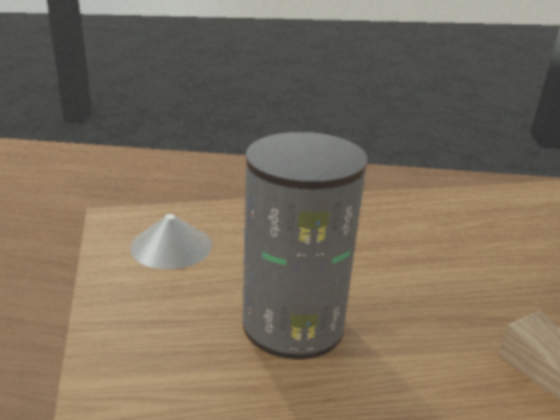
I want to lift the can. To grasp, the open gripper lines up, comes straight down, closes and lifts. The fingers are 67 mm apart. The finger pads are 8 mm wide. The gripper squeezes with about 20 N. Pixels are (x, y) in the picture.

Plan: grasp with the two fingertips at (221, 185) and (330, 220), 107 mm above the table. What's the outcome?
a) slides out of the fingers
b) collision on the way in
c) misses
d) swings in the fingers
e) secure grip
a
